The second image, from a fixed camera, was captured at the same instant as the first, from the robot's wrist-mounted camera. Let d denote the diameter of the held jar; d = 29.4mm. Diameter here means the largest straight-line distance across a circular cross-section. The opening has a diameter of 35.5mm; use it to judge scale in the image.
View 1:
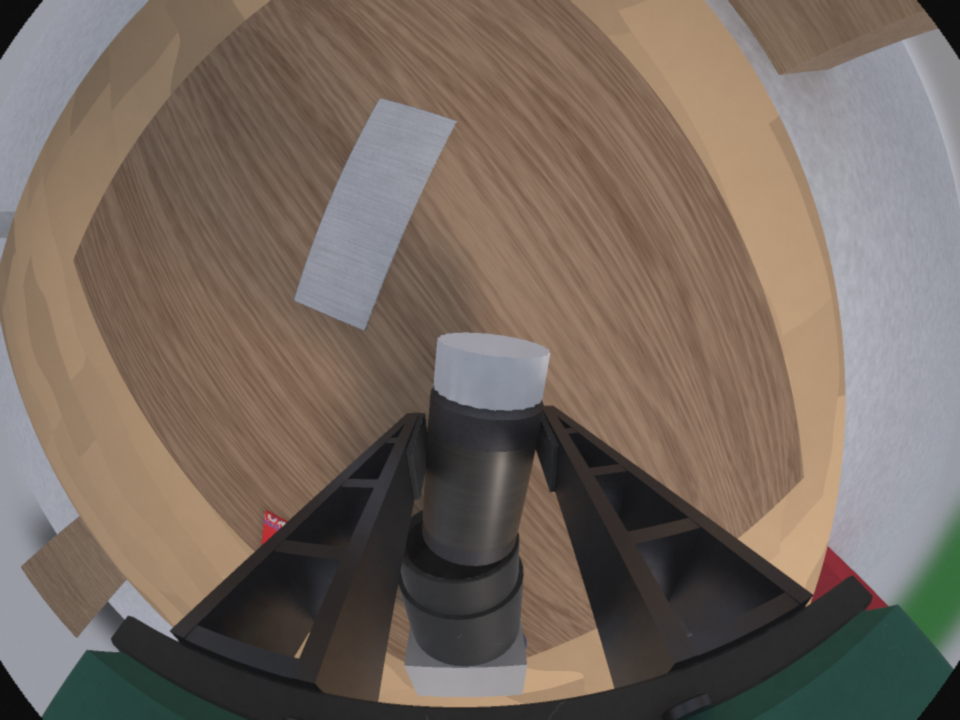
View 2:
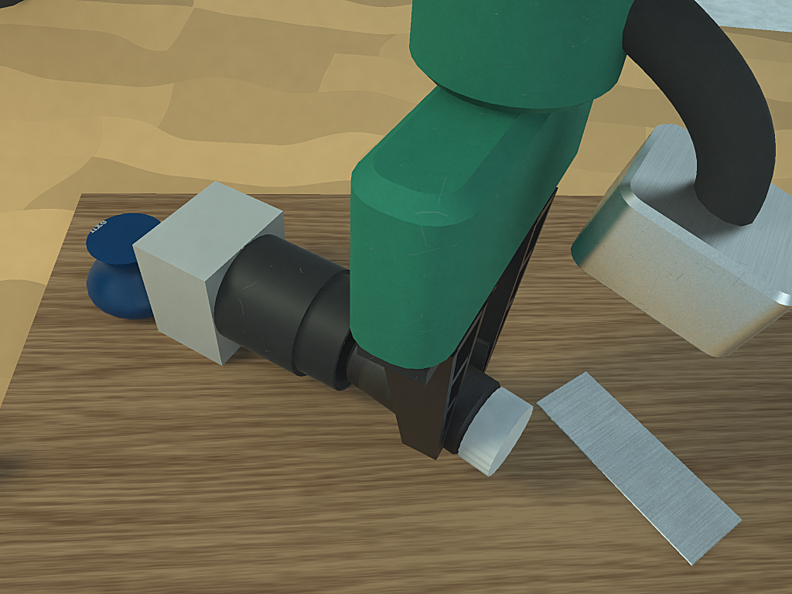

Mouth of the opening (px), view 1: [456, 536]
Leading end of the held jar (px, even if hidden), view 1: [468, 536]
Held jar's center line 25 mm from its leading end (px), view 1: [477, 472]
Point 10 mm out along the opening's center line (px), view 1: [454, 514]
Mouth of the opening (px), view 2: [363, 342]
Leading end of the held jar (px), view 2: [368, 346]
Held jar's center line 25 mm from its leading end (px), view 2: [422, 382]
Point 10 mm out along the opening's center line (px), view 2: [386, 353]
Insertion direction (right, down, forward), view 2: [-0.87, -0.40, 0.29]
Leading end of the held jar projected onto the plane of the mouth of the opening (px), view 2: [358, 341]
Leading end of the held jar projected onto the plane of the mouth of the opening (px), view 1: [469, 546]

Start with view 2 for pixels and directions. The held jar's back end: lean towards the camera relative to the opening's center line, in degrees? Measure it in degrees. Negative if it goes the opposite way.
+5

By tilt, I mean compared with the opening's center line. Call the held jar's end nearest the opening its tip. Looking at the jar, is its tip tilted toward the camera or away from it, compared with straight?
away

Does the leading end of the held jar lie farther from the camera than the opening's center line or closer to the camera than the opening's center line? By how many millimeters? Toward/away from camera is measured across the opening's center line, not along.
6.5 mm closer

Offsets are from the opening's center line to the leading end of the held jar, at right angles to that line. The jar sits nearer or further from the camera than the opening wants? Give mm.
Nearer, 6.5 mm.

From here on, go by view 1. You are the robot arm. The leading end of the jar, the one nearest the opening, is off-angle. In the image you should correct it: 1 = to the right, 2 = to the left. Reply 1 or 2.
1

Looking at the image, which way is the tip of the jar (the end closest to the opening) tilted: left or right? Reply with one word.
left
